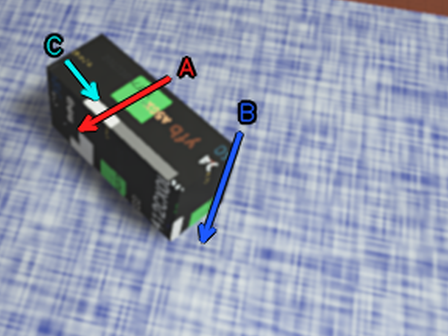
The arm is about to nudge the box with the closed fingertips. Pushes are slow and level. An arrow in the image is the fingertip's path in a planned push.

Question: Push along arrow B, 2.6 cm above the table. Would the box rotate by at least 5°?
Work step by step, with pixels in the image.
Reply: The push goes from (239, 134) to (203, 239).
In the image, it goes mostly down.
The center of mass is at (135, 135). Projected to the push's height, it's at (136, 131).
The push's line passes right of the center of mass.
Pushing down, right of the center of mass, turns it clockwise.
Answer: Yes.
